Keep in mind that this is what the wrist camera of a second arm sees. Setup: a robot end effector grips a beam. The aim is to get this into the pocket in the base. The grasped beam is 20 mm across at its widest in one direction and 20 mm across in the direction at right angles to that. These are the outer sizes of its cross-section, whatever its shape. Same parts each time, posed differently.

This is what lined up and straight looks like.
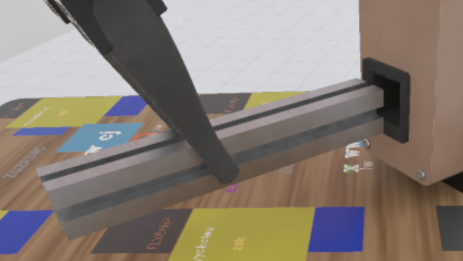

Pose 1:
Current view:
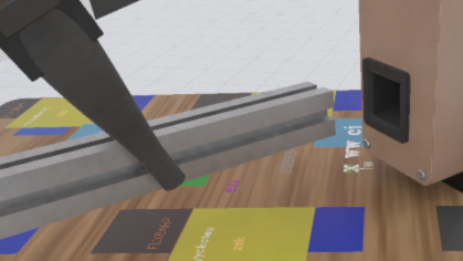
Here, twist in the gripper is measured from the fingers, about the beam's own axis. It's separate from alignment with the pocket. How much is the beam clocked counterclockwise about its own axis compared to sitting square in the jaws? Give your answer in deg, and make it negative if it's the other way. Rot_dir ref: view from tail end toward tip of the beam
12
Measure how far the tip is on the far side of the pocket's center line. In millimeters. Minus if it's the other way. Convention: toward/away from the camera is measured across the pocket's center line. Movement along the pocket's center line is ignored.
10.3
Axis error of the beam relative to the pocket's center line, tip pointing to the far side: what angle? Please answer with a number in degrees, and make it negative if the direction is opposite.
4
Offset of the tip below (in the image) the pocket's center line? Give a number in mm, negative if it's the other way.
-5.1
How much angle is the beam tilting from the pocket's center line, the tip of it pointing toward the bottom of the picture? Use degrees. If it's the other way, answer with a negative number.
1
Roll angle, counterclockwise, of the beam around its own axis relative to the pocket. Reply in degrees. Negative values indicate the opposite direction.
3
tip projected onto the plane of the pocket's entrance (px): (368, 93)
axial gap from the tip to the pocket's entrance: 26.7 mm

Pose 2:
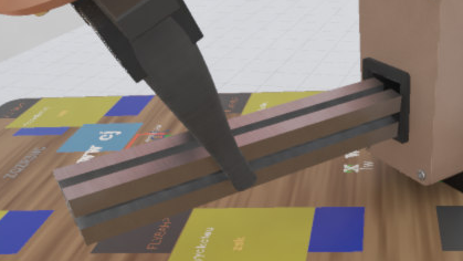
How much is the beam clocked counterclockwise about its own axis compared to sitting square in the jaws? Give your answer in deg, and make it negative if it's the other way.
0
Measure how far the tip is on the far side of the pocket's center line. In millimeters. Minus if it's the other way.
-4.8
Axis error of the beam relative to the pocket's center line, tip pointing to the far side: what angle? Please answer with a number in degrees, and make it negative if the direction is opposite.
0
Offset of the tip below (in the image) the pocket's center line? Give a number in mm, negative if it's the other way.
2.9
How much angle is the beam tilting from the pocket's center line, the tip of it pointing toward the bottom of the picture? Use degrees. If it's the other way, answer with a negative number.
0
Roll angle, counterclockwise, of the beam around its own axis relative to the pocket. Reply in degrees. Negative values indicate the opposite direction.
-8
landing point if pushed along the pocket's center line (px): (390, 105)
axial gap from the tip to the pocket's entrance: 3.0 mm

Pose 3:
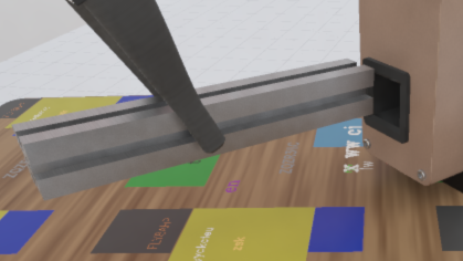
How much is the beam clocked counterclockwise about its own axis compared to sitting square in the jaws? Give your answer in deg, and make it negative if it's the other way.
0
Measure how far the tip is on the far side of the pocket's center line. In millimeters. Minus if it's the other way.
1.7
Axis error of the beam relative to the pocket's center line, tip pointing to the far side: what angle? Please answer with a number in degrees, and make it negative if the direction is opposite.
2
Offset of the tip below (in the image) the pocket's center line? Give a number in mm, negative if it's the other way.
-9.4
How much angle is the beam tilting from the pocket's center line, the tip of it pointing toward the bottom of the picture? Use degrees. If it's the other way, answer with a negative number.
3
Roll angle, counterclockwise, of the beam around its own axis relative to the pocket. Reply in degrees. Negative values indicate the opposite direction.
0
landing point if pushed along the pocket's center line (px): (376, 81)
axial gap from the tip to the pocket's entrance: 9.2 mm

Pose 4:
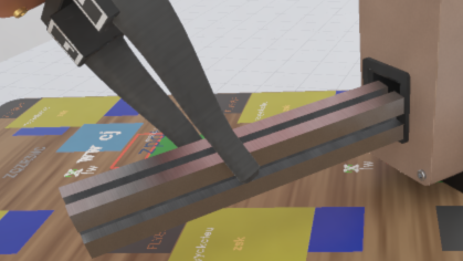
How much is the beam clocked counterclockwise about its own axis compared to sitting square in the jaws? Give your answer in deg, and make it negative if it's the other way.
-30
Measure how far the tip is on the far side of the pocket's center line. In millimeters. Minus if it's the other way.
-9.1
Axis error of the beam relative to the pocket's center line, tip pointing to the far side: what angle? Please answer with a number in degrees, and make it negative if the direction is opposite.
-5
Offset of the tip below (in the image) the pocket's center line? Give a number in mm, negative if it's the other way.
4.7
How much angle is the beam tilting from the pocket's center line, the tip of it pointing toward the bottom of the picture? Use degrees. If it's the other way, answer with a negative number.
-2
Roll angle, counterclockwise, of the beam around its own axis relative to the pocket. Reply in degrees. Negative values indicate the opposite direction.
-5
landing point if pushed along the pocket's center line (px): (397, 107)
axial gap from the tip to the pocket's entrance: 3.6 mm

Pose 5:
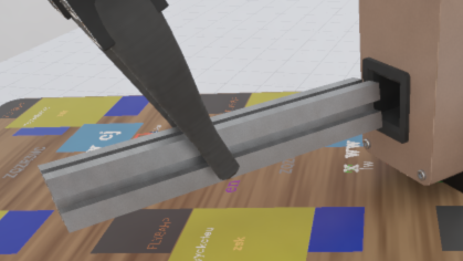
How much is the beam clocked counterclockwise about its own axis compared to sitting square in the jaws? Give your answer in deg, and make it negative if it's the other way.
8
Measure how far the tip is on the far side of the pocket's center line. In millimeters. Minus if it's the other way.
3.3
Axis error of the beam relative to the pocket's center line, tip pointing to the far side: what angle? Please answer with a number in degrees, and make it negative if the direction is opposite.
0
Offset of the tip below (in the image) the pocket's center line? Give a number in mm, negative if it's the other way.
-1.7
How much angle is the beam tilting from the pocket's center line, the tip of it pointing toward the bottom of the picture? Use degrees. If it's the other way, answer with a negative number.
0
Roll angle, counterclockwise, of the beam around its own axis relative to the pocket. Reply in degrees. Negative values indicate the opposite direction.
8
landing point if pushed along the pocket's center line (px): (378, 98)
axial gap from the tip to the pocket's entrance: 6.3 mm

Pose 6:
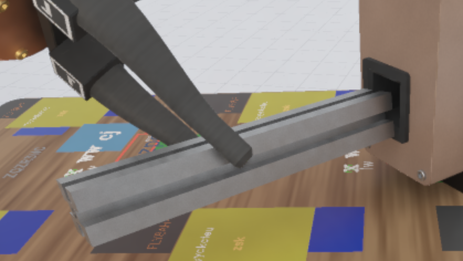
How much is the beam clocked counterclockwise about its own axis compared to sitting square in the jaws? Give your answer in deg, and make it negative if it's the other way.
-30
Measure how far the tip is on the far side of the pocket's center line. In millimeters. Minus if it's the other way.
2.0
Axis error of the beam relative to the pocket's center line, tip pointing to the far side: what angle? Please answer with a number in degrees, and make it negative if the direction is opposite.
5
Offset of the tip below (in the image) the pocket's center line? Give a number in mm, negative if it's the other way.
4.2
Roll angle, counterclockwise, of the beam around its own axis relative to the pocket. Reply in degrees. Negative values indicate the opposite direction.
9
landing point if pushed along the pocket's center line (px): (383, 110)
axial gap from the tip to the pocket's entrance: 2.9 mm

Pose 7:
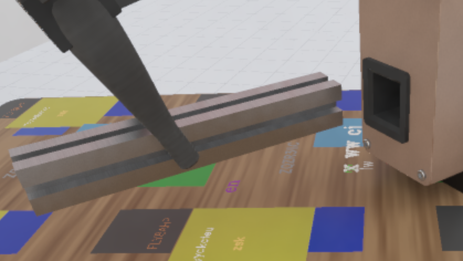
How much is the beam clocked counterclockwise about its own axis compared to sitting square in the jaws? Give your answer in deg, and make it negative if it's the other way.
0
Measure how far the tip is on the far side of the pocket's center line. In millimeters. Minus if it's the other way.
22.3
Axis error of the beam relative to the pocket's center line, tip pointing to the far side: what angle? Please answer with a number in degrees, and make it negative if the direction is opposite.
-3
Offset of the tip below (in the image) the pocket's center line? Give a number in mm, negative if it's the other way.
-8.1
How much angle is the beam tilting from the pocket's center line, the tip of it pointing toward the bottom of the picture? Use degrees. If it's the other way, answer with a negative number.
1
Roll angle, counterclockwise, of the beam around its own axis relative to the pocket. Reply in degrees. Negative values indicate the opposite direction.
-2
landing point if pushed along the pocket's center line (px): (354, 91)
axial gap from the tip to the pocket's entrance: 13.5 mm
